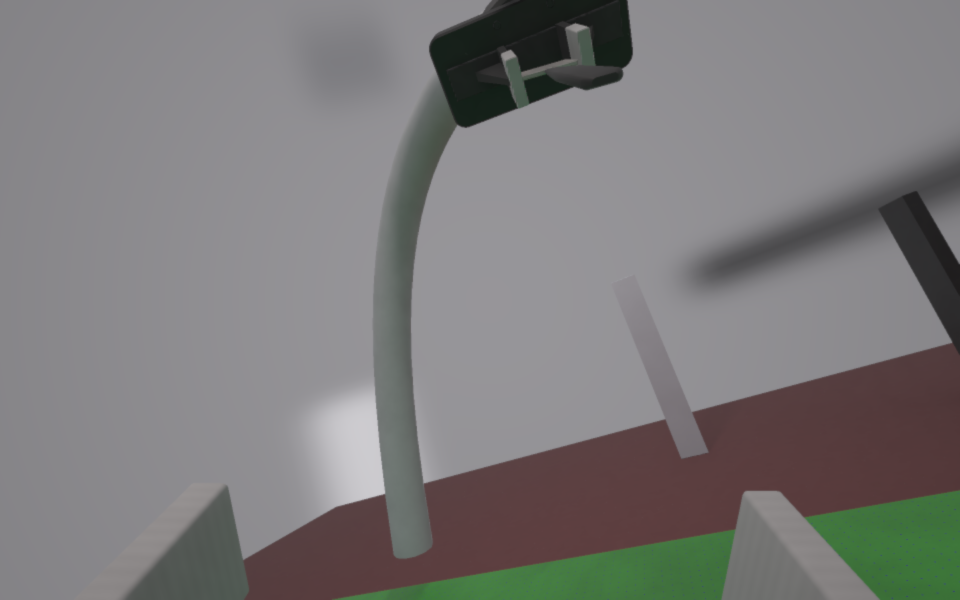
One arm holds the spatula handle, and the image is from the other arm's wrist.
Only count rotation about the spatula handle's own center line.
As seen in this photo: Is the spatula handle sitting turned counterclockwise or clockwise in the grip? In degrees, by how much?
Clockwise, 5°
